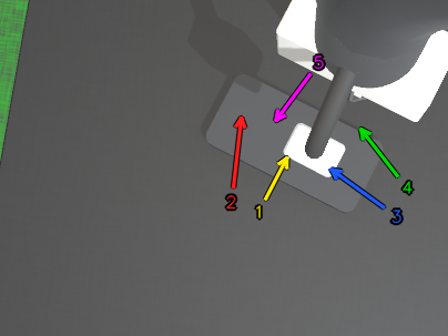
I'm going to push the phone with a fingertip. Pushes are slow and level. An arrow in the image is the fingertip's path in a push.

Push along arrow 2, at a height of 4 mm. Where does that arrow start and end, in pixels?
From (233, 187) to (241, 117)

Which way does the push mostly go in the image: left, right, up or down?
up

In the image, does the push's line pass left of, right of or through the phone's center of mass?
Left of it

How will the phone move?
It slides, and turns clockwise by about 25° (seen from above).
